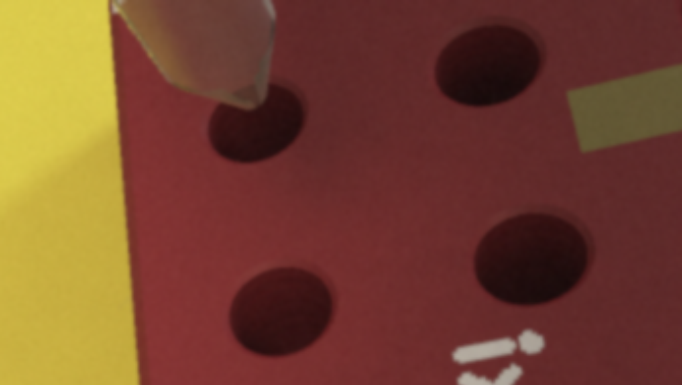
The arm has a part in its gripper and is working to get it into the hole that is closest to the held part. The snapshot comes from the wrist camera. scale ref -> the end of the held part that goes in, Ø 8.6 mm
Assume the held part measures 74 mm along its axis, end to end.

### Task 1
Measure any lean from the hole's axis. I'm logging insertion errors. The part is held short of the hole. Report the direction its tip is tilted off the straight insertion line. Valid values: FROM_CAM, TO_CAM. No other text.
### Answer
FROM_CAM
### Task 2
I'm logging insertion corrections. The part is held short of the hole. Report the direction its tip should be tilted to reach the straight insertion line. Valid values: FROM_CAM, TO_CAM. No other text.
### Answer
TO_CAM
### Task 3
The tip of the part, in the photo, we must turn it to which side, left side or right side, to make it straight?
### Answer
left
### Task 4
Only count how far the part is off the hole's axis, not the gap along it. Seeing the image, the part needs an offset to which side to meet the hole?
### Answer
The left
